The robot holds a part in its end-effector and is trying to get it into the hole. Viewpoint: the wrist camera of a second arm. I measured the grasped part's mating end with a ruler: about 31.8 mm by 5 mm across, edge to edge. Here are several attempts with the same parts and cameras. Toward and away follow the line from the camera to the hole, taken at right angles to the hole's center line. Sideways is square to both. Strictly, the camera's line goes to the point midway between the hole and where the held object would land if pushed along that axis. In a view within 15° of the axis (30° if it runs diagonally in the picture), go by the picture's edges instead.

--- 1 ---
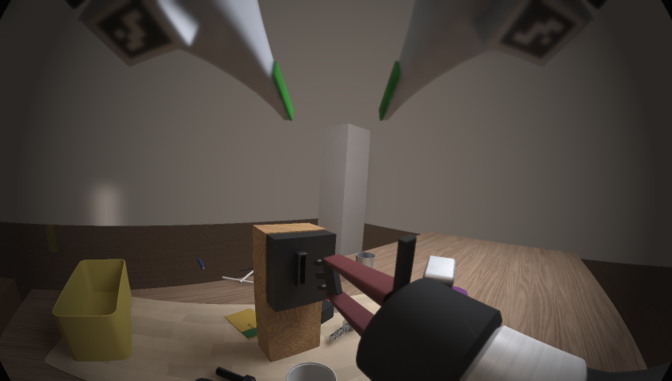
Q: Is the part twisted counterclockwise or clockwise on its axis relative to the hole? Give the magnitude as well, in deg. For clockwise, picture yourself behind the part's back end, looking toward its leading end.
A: 1° counterclockwise

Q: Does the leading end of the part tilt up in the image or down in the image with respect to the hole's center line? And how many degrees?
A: 16° down

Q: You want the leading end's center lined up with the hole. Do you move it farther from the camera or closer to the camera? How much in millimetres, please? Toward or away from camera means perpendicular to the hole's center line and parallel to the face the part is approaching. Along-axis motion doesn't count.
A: 6.6 mm closer

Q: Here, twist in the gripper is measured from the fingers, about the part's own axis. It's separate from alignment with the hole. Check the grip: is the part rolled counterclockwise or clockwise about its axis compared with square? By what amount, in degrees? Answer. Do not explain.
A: 10° clockwise

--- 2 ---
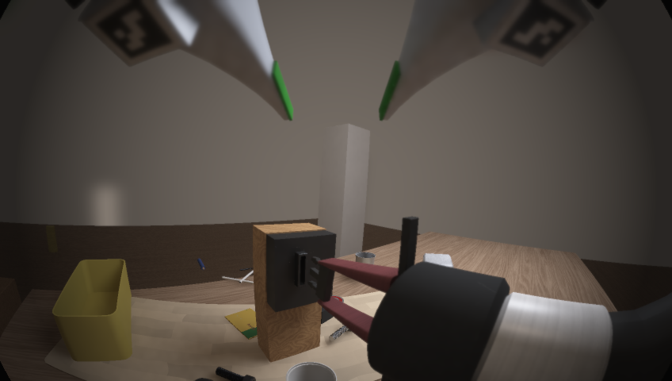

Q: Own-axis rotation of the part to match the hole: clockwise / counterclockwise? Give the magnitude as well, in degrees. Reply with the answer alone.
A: 4° counterclockwise

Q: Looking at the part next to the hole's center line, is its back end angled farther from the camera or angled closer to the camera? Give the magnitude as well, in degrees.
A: 2° closer

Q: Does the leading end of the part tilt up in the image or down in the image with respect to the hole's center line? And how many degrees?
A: 4° up

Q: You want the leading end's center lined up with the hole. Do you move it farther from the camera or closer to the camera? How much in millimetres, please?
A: 4.6 mm farther

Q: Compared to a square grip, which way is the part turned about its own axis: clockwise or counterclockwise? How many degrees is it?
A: 6° clockwise

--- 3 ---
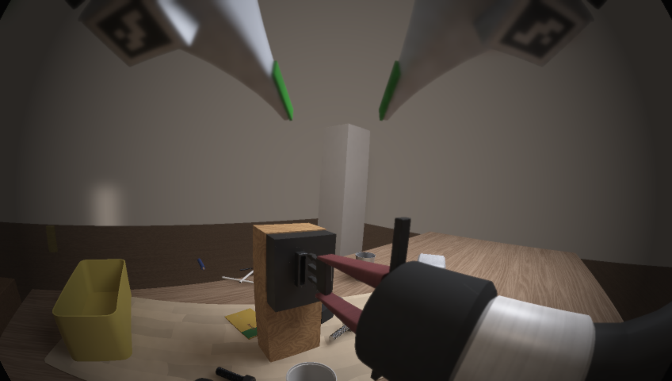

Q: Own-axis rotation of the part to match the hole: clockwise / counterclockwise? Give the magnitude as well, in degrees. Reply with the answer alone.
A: 5° clockwise

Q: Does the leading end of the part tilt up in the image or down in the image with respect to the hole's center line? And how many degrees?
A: 2° up

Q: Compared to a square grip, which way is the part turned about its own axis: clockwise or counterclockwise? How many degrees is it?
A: 5° counterclockwise

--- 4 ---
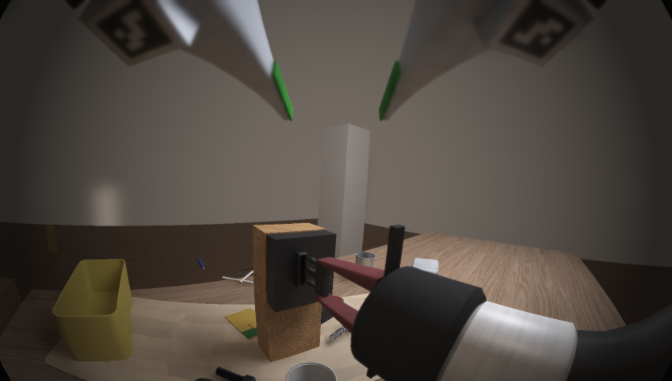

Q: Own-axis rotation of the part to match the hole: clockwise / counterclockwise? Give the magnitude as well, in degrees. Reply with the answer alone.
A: 2° counterclockwise

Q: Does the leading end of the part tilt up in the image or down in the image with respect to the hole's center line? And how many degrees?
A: 2° down

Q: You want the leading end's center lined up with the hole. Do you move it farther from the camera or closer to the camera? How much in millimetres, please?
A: 5.3 mm closer

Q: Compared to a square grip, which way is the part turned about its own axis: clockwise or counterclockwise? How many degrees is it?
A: 2° clockwise

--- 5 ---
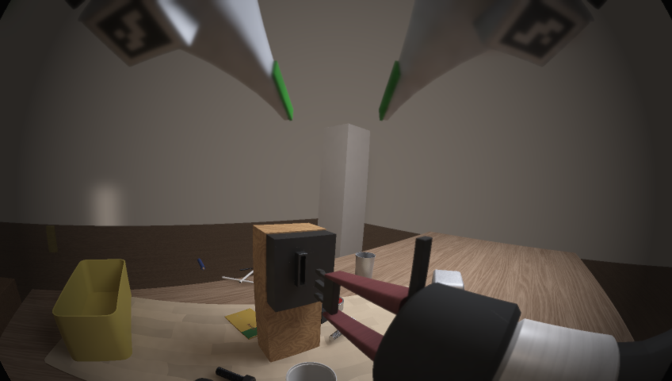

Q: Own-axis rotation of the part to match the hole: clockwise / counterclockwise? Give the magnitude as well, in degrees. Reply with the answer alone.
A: 0°

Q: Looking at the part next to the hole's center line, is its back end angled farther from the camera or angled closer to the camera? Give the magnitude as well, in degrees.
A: 2° closer

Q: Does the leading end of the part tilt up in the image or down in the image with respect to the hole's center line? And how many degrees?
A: 3° up

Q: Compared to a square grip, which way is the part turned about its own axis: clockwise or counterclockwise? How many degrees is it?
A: 0°

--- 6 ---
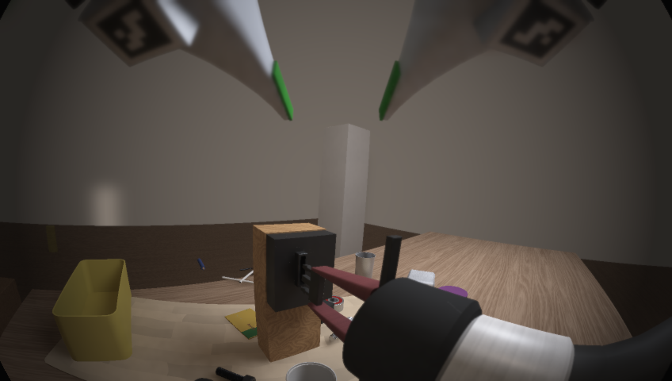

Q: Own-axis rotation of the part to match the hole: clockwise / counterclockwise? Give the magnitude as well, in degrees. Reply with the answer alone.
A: 3° counterclockwise

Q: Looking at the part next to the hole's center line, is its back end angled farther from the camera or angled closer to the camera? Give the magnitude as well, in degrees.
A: 0°

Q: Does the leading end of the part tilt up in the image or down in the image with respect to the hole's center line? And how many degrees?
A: 0°

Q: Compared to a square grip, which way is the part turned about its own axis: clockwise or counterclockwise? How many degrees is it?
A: 0°

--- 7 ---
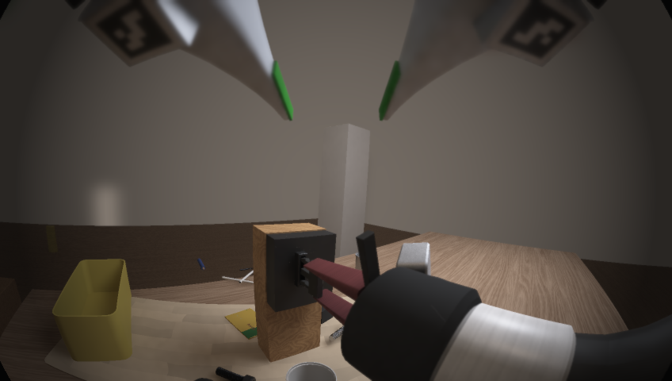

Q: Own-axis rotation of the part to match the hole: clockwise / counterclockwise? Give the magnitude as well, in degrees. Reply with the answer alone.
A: 0°

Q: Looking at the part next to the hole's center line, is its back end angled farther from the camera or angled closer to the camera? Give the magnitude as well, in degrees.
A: 0°

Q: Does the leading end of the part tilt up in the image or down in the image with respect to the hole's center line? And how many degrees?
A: 0°

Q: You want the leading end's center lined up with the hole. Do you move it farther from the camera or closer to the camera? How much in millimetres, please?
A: 0.1 mm farther

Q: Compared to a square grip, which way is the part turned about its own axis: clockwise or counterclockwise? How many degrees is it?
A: 19° clockwise

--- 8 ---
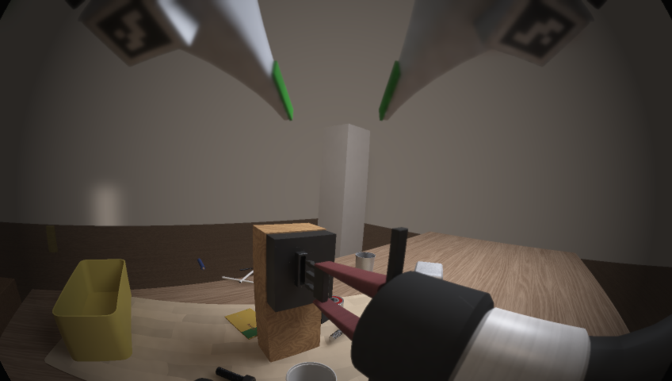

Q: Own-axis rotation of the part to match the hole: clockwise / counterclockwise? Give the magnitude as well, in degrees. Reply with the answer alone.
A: 0°

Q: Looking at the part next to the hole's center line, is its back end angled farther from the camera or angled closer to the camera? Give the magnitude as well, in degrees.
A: 0°

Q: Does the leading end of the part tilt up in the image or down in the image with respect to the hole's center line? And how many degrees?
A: 0°

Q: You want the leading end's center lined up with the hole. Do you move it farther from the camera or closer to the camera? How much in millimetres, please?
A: 0.0 mm

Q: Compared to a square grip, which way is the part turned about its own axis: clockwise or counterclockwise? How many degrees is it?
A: 0°
